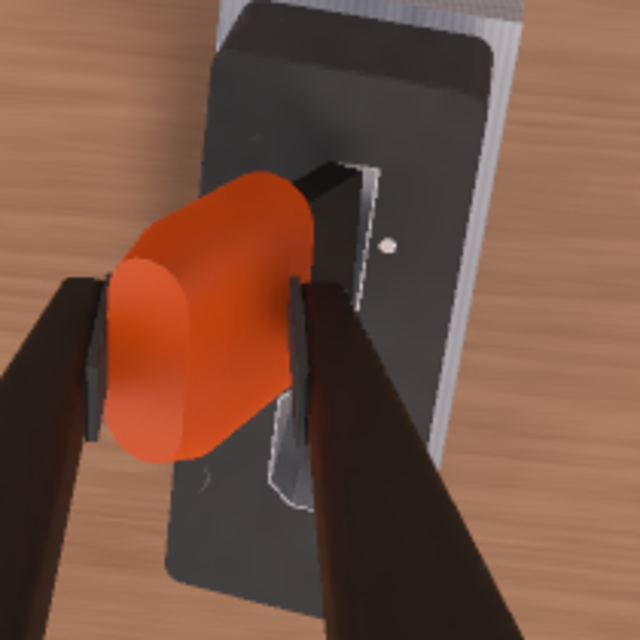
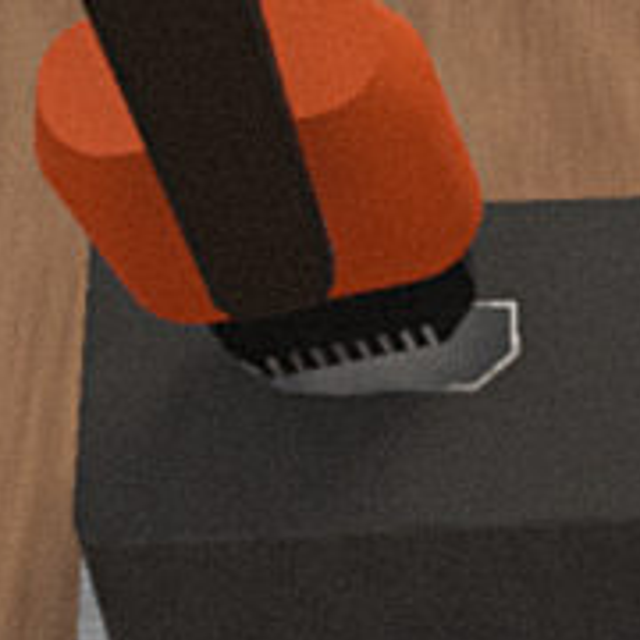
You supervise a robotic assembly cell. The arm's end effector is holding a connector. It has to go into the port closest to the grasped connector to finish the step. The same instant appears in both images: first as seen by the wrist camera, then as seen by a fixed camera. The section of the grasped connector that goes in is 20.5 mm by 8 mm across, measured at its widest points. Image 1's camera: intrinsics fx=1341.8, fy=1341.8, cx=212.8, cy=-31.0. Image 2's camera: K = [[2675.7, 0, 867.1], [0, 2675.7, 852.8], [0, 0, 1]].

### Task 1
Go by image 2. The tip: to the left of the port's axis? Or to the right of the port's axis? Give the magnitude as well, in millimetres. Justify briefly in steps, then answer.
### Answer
Tip at (351, 315), port at (381, 349)
Gap along the axis ≈ 4.2 mm
Pushed straight in, it lands at (356, 352)
Its miss has a component of 24.8 px left
Scale that way ≈ 12.57 px/mm
Offset = 24.8 / 12.57 = 2.0 mm
=> 2.0 mm left
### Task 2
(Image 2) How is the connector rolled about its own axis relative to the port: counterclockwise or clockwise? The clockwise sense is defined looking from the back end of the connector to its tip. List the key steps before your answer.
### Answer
Across its tip, its midline runs from (223, 341) to (478, 289)
Matched to the port, that would run from (222, 330) to (479, 300)
So it's rolled about 6° counterclockwise
=> Counterclockwise
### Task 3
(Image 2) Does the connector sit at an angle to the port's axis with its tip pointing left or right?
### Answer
Right
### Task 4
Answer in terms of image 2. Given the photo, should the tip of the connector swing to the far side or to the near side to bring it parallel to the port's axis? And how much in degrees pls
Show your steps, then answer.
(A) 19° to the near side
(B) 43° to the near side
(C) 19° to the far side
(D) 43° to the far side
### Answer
Tip at (351, 315)
10 mm back along its center line: (321, 262)
If it were straight, that would be at (337, 223)
The difference has a component of 31.3 px to the near side
At about 9.54 px/mm, that's 31.3 / 9.54 = 3.3 mm
Its back end leans asin(3.3 / 10) = 19° that way, so its tip points to the far side
=> A
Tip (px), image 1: (329, 238)
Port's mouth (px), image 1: (334, 234)
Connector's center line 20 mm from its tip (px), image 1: (249, 292)
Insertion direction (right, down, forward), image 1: [0.23, -0.34, 0.91]
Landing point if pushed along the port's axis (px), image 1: (334, 221)
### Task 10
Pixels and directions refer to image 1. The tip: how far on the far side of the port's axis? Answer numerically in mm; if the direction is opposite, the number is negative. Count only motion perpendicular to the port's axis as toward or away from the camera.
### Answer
-1.9
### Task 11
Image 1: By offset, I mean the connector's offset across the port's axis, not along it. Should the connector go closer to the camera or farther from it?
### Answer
Farther
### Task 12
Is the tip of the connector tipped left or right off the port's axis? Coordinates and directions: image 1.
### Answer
Right
